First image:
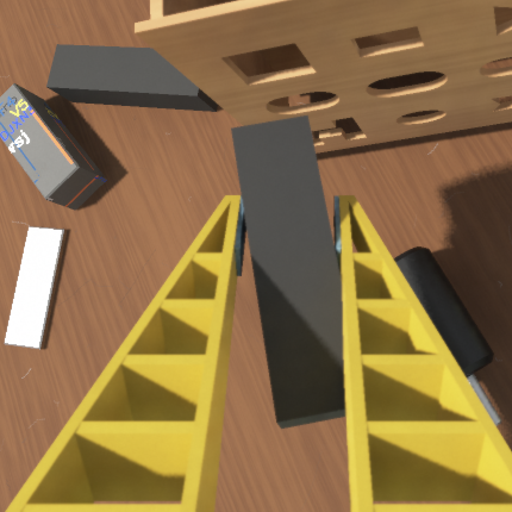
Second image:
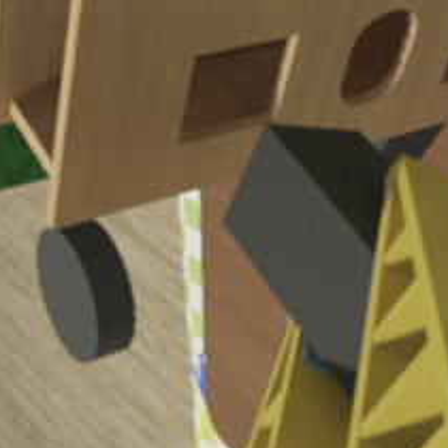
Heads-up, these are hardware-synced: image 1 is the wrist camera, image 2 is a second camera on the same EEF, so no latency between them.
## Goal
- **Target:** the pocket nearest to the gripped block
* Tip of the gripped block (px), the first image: [272, 138]
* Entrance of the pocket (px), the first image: [270, 65]
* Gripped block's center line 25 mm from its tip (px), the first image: [290, 239]
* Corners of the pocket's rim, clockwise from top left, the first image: [220, 57], [294, 43], [316, 72], [247, 85]
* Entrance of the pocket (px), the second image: [237, 90]
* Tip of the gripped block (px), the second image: [291, 175]
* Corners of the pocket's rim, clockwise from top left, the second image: [195, 56], [298, 35], [274, 121], [176, 146]
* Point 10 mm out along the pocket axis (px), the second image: [270, 132]
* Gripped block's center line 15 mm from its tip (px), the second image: [342, 237]
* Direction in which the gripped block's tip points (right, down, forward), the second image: [-0.53, -0.57, 0.63]
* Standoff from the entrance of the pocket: 19.1 mm
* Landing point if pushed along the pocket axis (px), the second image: [227, 94]
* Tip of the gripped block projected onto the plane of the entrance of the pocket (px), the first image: [266, 62]
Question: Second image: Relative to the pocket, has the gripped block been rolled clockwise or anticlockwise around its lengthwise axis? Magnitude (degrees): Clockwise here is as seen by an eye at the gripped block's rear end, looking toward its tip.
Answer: Clockwise, 16°
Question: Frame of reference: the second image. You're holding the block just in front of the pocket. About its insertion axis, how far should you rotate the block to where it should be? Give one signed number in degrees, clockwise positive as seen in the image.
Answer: -16°
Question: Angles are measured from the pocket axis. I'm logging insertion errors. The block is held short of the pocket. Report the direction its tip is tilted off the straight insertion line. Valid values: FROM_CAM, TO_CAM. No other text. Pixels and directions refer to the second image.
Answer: FROM_CAM
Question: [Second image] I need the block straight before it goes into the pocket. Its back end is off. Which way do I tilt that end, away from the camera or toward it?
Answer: Away from the camera.
